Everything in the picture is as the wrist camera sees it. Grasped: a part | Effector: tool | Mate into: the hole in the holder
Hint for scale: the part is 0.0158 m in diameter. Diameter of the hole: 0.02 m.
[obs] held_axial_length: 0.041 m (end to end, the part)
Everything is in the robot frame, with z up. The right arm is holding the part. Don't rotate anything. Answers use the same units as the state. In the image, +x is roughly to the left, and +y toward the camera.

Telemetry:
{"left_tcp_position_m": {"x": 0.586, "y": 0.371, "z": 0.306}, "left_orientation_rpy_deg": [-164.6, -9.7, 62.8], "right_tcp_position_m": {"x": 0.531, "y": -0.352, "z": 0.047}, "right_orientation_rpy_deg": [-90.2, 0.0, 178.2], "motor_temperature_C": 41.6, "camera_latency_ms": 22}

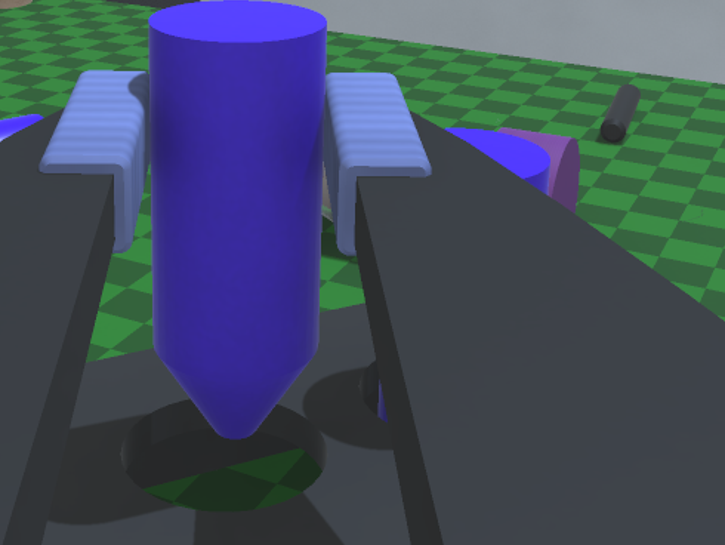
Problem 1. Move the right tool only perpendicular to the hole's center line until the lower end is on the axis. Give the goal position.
{"x": 0.532, "y": -0.351, "z": 0.047}
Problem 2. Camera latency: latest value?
22 ms
